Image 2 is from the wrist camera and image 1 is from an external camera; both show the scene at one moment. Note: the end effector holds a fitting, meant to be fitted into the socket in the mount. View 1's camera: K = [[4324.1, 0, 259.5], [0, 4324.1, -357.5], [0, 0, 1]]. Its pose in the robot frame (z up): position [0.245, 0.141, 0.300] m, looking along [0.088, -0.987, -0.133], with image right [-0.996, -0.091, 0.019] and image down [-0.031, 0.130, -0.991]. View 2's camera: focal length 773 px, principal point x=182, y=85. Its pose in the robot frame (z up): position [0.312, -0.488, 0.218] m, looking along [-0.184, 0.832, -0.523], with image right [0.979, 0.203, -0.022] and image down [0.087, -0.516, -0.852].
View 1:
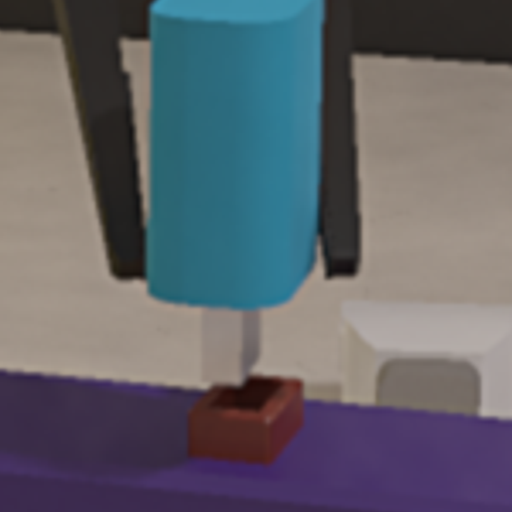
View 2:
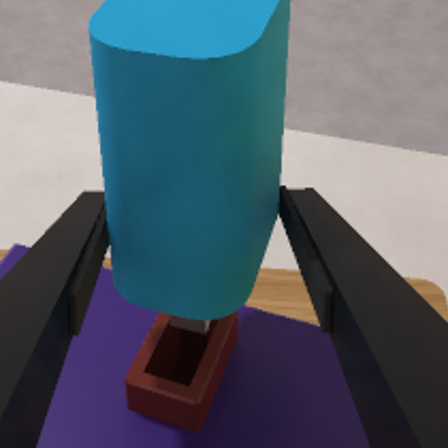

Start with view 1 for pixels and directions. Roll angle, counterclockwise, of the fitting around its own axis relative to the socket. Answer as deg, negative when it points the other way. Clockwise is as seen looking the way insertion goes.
2.5
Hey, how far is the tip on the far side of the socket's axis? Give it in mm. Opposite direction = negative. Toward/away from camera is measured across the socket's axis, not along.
-4.1
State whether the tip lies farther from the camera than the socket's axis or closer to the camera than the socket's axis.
Closer
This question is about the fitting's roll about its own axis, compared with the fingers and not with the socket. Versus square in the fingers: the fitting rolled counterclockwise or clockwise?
Clockwise
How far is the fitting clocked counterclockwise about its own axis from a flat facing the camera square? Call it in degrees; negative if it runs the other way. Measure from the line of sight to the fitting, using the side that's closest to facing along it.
-12.1
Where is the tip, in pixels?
x=231, y=370
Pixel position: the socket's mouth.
x=246, y=393
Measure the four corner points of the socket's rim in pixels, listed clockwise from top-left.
x=234, y=376, x=286, y=380, x=259, y=412, x=206, y=407
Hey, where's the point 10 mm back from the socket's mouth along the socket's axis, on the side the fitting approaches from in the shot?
x=248, y=320
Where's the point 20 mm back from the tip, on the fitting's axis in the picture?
x=233, y=222
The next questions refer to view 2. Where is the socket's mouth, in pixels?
x=184, y=341
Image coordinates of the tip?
x=200, y=300
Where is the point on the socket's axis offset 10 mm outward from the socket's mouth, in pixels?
x=182, y=293
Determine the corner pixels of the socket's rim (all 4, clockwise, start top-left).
x=179, y=300, x=222, y=312, x=189, y=386, x=142, y=372
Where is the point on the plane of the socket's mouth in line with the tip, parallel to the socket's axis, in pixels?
x=201, y=320
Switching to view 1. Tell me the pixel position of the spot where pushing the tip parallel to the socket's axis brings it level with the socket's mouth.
x=230, y=403
